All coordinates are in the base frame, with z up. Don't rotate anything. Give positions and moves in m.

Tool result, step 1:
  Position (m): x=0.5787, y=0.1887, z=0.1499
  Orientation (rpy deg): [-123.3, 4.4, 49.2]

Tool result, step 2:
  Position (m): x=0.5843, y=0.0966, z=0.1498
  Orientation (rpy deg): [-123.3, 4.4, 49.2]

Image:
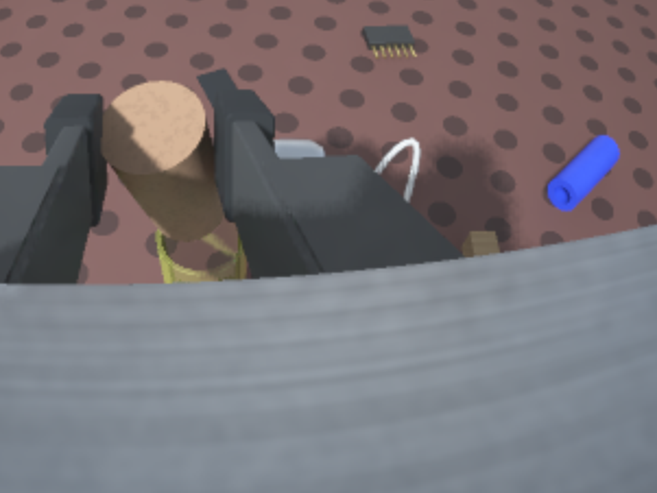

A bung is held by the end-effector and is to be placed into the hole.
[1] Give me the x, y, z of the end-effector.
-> x=0.5843, y=0.0966, z=0.1498
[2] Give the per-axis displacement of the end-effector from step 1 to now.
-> x=0.0056, y=-0.0921, z=-0.0001
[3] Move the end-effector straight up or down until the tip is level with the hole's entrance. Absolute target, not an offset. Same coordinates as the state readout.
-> x=0.5843, y=0.0966, z=0.1401
